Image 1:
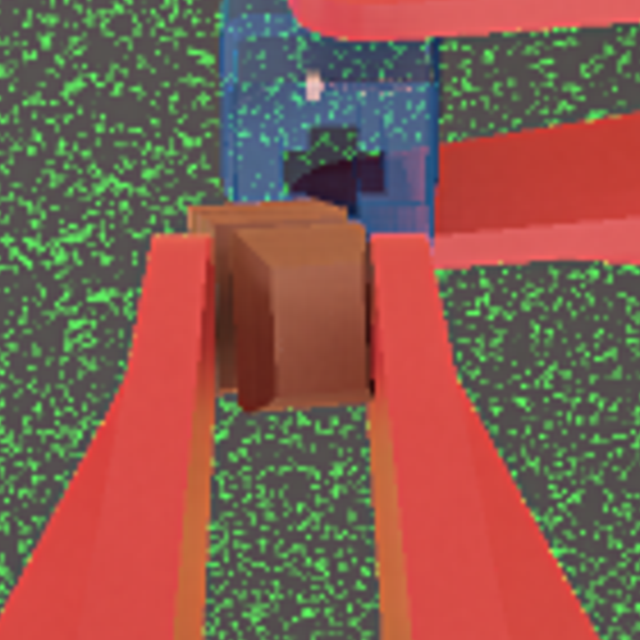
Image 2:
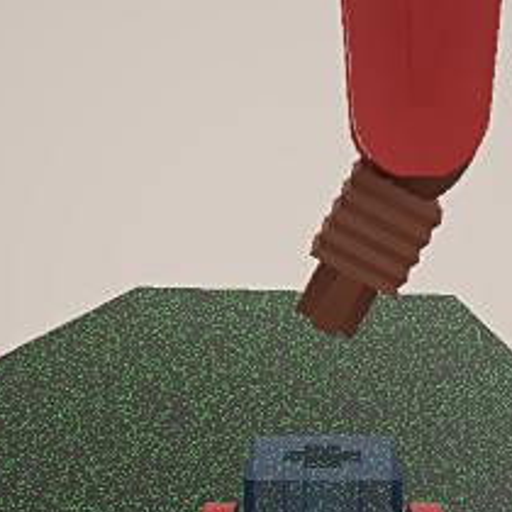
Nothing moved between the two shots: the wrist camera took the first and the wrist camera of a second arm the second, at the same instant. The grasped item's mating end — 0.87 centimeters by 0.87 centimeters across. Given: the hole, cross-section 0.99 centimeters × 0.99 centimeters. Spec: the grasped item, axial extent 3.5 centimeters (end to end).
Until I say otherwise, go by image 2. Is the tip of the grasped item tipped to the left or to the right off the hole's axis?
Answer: left
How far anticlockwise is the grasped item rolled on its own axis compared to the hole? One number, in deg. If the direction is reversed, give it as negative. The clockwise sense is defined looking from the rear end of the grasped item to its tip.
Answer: 0
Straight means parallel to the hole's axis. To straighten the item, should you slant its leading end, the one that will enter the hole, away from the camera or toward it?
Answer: toward
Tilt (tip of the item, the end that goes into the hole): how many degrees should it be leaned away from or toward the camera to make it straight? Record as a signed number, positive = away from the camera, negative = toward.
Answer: -11°
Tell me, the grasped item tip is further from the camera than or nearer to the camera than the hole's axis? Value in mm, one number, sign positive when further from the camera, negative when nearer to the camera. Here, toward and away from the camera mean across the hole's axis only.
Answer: 8
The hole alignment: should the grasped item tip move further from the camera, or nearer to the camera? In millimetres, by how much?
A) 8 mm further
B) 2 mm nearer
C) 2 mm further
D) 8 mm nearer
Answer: D
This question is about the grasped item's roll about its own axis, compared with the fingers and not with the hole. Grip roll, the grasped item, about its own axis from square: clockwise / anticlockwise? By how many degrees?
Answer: 2 deg anticlockwise
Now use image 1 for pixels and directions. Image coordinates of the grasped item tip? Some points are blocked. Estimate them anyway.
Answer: [241, 271]
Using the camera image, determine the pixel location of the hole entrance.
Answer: [334, 172]
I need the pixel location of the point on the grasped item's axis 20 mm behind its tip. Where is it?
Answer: [280, 299]
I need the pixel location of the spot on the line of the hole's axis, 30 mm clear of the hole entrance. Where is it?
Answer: [345, 371]
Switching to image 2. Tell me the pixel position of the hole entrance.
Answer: [322, 456]
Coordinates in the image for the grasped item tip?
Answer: [323, 321]
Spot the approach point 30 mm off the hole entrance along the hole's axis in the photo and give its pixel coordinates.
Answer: [322, 225]
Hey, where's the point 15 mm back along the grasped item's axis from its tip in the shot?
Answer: [376, 226]
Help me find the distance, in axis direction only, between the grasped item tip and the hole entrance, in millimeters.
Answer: 17
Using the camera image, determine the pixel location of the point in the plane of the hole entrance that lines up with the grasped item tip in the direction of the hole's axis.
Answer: [323, 438]
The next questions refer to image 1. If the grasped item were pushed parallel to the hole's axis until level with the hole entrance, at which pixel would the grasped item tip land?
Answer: [245, 171]
